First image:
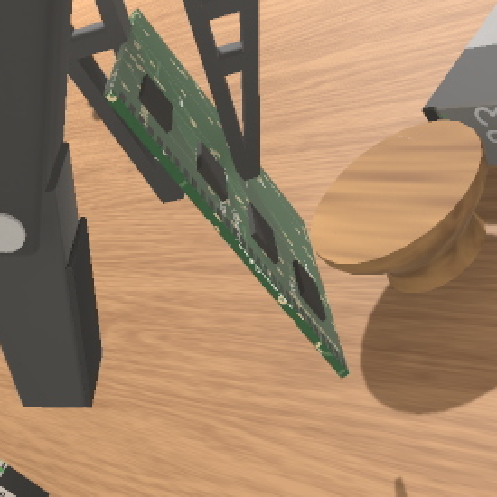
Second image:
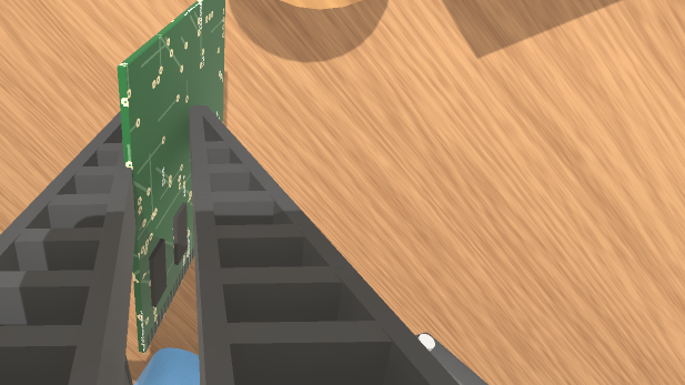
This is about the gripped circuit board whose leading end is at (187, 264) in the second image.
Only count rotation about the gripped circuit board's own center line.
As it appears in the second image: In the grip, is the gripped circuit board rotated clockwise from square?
Yes

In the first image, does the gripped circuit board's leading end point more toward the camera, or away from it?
Toward

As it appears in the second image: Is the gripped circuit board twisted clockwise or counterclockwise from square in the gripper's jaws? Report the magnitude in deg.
Clockwise, 21.1°
